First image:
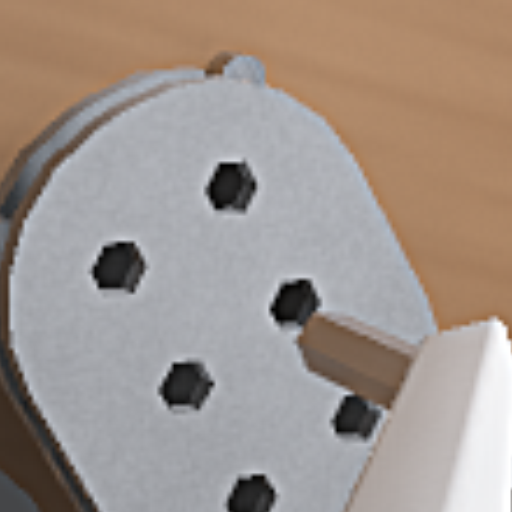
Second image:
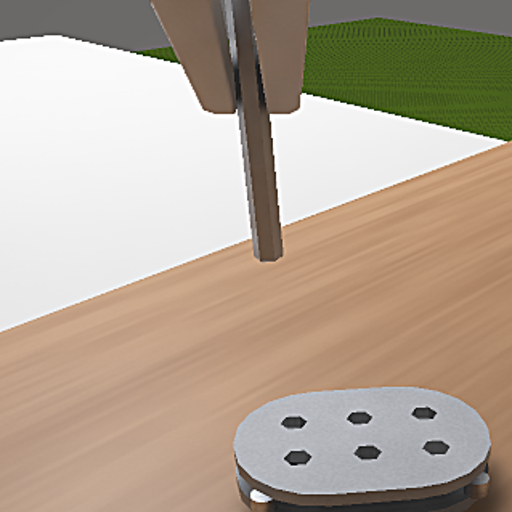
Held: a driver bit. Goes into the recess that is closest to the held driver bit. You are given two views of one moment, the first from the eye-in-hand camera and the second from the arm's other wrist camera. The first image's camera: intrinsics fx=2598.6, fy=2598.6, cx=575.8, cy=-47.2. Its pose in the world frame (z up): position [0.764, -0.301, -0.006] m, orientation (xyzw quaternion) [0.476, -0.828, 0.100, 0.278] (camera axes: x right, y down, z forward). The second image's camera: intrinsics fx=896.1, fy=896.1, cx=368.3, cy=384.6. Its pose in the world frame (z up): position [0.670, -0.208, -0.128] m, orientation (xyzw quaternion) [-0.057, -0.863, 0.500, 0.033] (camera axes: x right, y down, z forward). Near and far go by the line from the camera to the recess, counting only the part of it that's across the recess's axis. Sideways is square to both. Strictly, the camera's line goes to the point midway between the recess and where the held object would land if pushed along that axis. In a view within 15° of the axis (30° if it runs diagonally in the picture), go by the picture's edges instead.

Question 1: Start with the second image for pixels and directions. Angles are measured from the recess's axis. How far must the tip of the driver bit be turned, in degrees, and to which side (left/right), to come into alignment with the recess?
2 degrees, left
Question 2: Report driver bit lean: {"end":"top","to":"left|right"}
{"end":"top","to":"left"}
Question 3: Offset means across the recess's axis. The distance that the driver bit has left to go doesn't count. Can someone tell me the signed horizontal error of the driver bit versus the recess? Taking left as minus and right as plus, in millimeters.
-3 mm
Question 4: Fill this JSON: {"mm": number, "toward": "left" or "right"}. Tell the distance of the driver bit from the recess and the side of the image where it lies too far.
{"mm": 3, "toward": "left"}
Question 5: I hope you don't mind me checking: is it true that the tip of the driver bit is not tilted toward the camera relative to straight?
Yes
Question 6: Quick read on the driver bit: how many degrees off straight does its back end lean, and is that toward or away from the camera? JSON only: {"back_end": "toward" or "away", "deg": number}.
{"back_end": "toward", "deg": 2}
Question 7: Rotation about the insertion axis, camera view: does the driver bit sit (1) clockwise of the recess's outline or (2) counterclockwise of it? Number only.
1
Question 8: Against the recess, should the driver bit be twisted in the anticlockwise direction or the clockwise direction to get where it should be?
anticlockwise
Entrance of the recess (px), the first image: (118, 269)
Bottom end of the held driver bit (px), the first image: (323, 340)
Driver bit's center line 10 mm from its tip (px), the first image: (378, 366)
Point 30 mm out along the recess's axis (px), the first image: (261, 338)
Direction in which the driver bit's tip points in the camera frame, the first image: [-0.52, -0.08, 0.85]
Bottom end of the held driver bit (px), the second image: (268, 257)
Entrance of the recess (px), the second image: (297, 457)
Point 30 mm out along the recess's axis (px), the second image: (291, 326)
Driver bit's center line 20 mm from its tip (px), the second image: (257, 148)
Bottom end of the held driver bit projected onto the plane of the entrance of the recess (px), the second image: (280, 458)
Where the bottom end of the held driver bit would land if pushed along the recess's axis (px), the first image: (104, 238)
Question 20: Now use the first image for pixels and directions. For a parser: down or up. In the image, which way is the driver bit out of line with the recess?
up
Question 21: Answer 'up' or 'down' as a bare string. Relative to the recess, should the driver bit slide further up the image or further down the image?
down
